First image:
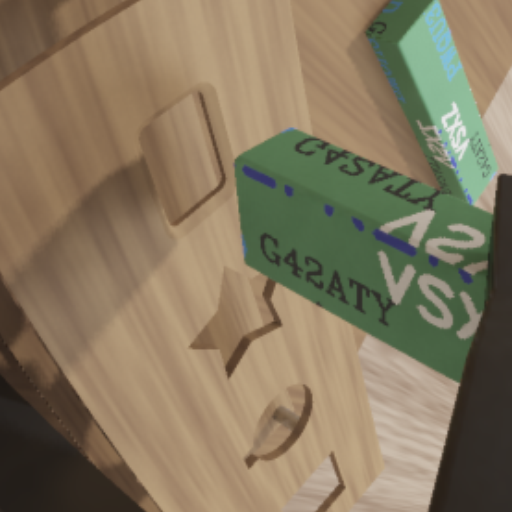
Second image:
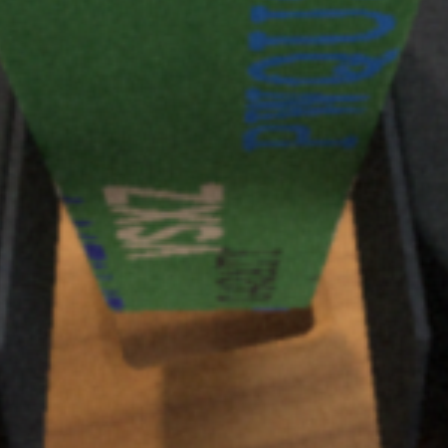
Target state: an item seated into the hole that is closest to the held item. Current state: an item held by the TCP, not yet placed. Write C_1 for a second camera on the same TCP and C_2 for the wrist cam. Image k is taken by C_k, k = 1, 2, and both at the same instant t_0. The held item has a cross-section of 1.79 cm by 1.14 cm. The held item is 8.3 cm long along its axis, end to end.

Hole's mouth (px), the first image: (189, 162)
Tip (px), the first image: (267, 196)
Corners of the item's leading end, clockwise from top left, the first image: (231, 157), (293, 124), (298, 230), (243, 267)
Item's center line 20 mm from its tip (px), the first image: (377, 251)
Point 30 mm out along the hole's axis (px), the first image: (335, 237)
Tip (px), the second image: (207, 245)
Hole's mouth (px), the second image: (209, 287)
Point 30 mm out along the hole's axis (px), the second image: (207, 224)
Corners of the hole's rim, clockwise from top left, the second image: (100, 245), (290, 205), (319, 330), (125, 371)
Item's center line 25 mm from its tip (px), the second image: (205, 177)
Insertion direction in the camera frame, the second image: [0.03, 0.30, 0.95]
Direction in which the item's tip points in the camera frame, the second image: [0.03, 0.31, 0.95]
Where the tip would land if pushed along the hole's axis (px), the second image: (208, 276)
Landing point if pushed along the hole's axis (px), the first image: (195, 159)

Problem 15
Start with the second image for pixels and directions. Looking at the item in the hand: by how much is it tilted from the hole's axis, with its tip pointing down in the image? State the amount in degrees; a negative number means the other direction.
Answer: 0

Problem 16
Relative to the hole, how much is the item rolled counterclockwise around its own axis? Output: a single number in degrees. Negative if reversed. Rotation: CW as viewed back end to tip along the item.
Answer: -11

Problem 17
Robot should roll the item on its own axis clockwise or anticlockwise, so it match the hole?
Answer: anticlockwise

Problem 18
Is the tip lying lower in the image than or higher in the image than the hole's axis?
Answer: Higher

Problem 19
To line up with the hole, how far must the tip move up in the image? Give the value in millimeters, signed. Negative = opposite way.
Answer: -1.0
